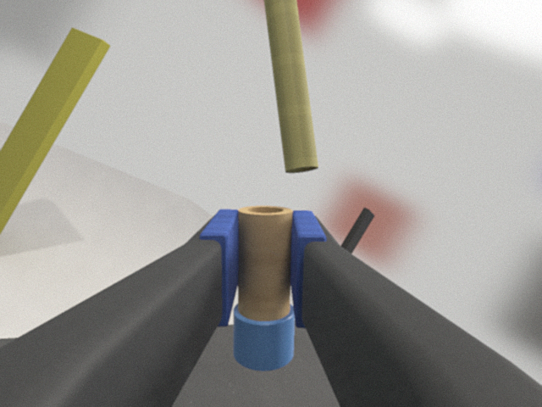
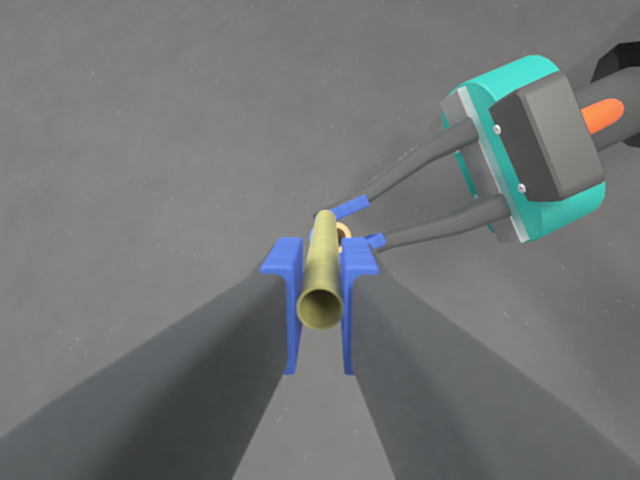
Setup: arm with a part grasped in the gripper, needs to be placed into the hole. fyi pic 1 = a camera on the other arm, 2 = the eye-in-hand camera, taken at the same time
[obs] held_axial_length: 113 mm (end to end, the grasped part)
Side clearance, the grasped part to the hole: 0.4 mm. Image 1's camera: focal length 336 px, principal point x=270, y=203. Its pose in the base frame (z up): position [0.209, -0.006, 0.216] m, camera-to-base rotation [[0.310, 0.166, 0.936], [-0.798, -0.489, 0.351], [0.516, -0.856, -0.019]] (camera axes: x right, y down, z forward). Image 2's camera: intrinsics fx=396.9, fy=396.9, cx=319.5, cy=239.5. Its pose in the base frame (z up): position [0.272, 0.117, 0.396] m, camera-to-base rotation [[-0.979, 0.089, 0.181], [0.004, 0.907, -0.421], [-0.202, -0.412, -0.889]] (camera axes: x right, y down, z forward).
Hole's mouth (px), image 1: x=265, y=209
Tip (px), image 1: x=301, y=169
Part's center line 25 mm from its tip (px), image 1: x=291, y=89
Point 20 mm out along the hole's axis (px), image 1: x=266, y=141
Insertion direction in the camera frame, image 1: [-0.02, 0.99, 0.15]
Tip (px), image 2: x=325, y=220
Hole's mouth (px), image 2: x=335, y=237
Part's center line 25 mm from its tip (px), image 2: x=325, y=229
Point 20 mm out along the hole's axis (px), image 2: x=342, y=237
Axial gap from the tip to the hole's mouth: 11.8 mm
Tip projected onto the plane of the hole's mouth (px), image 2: x=322, y=221
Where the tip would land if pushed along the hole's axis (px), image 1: x=300, y=208
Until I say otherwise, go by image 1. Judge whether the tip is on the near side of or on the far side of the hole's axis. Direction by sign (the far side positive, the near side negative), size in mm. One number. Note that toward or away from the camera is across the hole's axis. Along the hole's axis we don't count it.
+3.1
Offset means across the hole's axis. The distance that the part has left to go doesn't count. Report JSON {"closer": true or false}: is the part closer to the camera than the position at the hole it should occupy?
{"closer": false}
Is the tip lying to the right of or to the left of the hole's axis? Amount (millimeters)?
Right, 10.6 mm
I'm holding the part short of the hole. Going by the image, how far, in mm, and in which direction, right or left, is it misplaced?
10.6 mm, right
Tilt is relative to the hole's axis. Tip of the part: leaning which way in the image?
Right
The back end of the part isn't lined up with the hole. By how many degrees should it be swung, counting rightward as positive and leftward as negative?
+8.3°
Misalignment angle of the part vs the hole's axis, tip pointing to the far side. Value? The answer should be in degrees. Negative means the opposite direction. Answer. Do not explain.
-12.5
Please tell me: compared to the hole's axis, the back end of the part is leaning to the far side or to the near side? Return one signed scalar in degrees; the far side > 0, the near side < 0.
+12.5
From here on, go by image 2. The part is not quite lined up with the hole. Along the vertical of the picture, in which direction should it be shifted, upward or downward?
Downward
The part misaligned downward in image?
No
